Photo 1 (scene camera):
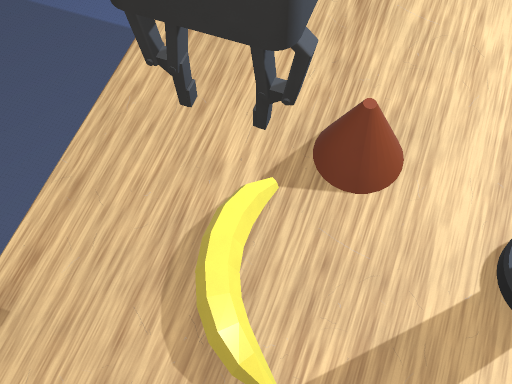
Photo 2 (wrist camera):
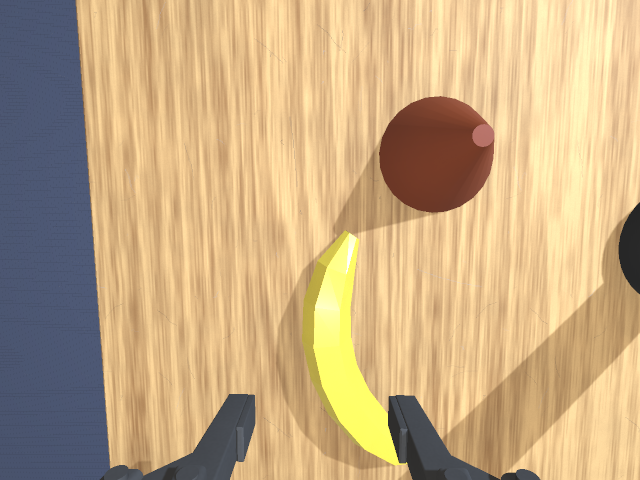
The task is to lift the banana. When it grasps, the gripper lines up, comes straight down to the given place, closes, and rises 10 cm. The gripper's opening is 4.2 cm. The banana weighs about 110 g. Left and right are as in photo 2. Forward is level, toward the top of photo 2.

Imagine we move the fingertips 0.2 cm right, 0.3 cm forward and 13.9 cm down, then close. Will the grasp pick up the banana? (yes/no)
yes

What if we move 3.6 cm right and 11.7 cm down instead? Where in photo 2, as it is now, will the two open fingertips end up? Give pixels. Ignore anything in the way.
(345, 303) and (410, 304)

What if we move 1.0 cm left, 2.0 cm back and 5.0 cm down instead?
(254, 386) and (344, 387)

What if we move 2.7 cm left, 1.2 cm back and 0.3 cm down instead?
(178, 438) and (304, 439)

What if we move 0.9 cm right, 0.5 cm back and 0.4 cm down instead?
(285, 416) and (413, 418)
